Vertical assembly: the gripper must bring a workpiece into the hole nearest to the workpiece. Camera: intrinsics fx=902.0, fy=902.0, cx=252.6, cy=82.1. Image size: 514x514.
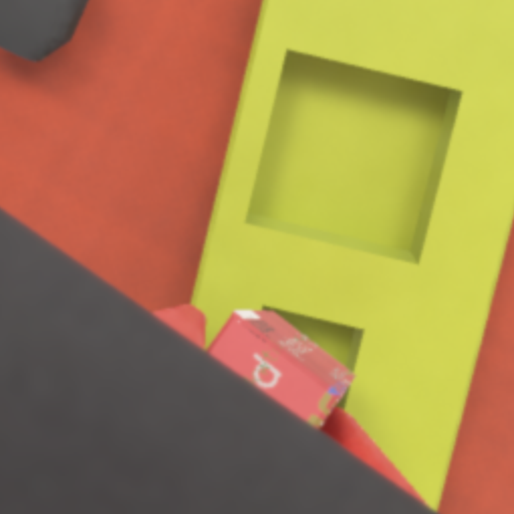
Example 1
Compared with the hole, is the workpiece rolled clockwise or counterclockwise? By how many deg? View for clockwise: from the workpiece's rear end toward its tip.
clockwise, 22°

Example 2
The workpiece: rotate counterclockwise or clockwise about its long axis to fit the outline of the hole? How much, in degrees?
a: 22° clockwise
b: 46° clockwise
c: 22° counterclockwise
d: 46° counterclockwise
c

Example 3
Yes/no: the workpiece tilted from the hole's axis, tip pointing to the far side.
yes

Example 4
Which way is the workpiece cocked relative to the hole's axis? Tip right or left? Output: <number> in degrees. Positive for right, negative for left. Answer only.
+7

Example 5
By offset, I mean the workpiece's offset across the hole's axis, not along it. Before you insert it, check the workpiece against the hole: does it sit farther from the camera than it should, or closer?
Closer

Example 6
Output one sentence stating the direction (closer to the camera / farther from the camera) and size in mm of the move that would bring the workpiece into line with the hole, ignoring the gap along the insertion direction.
Move it 0.9 mm farther from the camera.
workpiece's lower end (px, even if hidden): (284, 385)
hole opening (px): (301, 367)
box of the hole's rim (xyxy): [238, 305, 364, 428]
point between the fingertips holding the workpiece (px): (261, 373)
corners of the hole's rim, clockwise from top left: (262, 305), (364, 329), (339, 428), (238, 404)
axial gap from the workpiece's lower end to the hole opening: 10.4 mm
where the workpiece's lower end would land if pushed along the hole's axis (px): (283, 363)
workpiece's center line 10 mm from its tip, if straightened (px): (285, 409)
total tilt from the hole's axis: 20°
